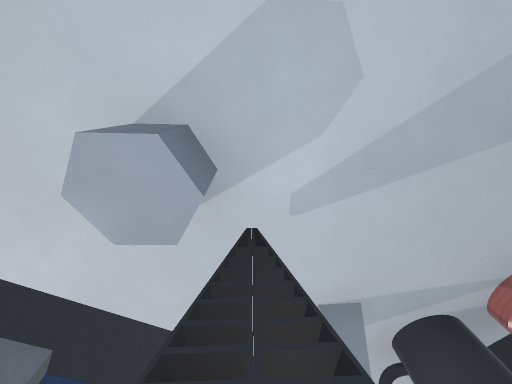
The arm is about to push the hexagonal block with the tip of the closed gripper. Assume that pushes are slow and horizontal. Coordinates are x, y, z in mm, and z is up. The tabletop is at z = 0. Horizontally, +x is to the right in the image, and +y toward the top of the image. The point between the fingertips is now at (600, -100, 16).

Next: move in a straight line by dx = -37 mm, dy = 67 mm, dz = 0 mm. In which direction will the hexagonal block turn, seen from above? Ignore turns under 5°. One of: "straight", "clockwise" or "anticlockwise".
anticlockwise
